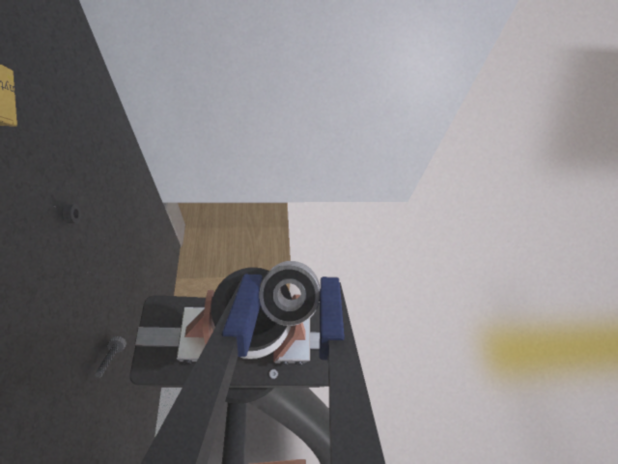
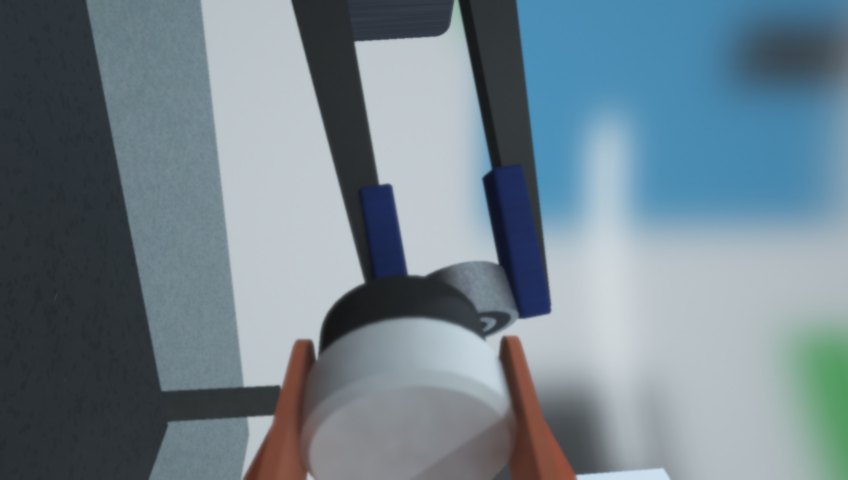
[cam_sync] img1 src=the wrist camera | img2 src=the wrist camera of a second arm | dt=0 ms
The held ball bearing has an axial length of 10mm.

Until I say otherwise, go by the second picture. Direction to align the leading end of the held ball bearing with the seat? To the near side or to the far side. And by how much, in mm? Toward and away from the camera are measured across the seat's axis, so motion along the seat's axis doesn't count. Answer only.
Near side, 6.5 mm
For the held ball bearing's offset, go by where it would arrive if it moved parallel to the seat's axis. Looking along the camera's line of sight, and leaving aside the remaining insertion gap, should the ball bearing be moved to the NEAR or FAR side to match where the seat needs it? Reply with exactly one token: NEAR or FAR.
NEAR
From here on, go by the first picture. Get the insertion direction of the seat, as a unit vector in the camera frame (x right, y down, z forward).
[-0.15, 0.42, 0.90]
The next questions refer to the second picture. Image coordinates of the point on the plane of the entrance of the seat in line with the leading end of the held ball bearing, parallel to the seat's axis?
[473, 353]
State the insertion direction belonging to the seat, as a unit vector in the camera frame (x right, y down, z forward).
[0.09, 0.55, -0.83]
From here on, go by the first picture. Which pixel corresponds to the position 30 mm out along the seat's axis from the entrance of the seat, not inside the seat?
[252, 281]
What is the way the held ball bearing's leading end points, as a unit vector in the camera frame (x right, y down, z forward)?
[0.02, -0.04, 1.00]
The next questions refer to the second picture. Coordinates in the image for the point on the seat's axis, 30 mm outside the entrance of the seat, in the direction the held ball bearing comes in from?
[394, 244]
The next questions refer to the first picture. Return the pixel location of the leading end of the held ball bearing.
[291, 289]
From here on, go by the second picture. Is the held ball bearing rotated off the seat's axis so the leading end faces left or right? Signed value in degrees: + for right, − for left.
+5
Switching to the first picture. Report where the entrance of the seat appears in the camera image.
[252, 305]
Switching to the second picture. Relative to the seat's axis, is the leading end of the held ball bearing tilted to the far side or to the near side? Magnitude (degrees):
Far side, 29°
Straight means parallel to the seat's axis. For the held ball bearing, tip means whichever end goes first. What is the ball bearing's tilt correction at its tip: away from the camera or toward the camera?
The tip needs 29° toward the camera.
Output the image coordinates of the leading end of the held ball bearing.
[468, 329]
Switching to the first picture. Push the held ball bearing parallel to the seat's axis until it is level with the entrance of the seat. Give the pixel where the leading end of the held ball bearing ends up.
[289, 294]
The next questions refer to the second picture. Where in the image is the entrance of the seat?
[401, 338]
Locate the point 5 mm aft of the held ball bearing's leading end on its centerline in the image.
[462, 305]
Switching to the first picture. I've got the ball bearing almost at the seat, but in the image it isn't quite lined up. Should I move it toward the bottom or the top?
bottom
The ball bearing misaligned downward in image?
No
